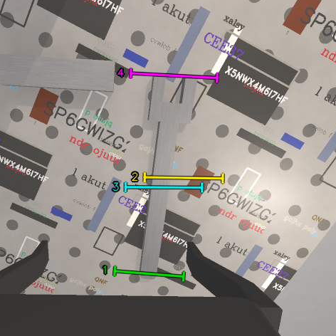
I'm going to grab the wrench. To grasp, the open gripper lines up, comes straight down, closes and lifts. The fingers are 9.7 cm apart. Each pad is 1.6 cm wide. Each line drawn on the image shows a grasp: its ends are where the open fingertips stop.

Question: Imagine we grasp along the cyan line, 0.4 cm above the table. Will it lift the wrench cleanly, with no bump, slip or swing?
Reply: Yes
